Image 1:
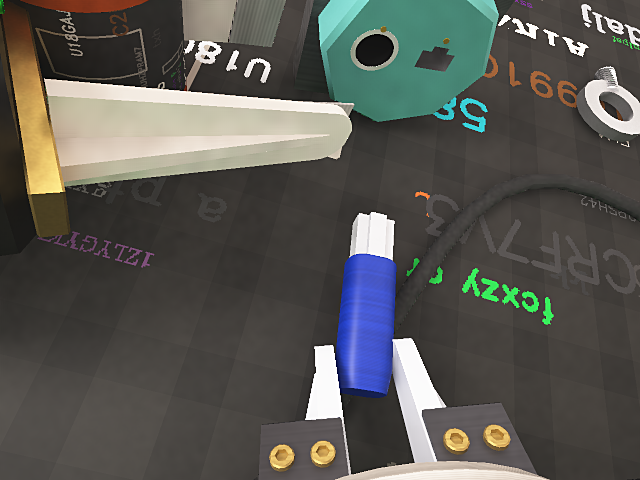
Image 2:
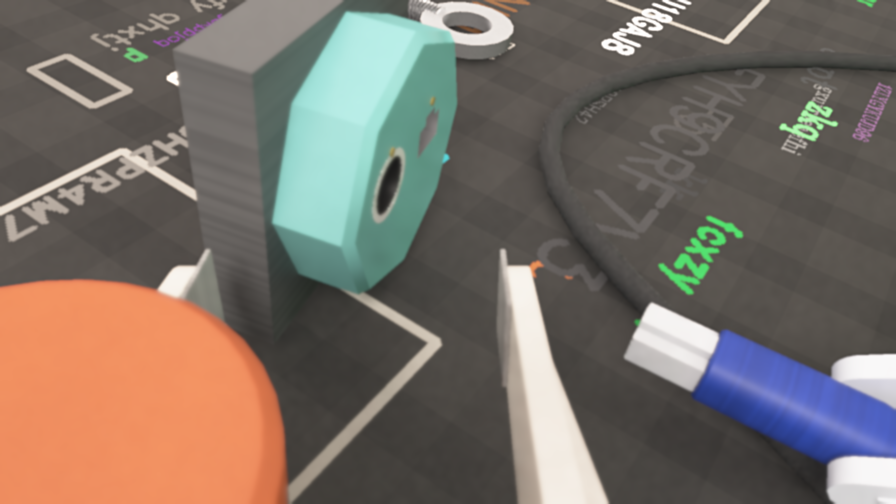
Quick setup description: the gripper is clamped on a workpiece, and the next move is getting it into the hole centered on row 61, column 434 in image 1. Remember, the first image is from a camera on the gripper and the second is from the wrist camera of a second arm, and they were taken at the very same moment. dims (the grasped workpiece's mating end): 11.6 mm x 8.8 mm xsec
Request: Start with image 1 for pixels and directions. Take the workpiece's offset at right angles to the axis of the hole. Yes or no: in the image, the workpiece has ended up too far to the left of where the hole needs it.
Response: Yes

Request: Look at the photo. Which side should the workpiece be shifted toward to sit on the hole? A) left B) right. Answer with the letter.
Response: B

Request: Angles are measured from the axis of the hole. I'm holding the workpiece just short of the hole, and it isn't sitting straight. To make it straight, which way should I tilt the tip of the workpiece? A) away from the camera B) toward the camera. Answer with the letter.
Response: B

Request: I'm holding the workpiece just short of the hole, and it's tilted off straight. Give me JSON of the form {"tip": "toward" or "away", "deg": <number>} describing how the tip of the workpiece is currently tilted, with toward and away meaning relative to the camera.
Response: {"tip": "away", "deg": 4}

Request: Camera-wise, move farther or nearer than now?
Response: Nearer

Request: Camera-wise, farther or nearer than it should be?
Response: Farther

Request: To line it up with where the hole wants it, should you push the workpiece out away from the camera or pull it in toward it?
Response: Pull in

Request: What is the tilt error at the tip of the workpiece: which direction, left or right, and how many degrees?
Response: Right, 8°

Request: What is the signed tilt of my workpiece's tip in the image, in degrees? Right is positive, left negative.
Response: 8°

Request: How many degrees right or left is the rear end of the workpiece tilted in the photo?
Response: 8° left.
